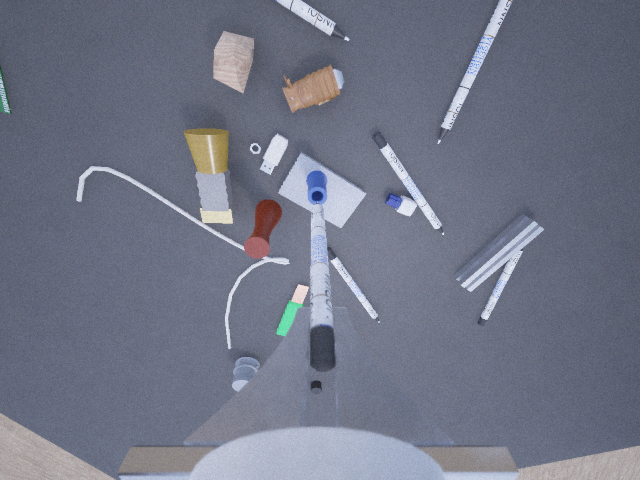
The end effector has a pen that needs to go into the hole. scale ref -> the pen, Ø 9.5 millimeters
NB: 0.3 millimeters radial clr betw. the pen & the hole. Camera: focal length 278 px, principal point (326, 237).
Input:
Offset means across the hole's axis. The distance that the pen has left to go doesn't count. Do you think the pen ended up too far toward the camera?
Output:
Yes
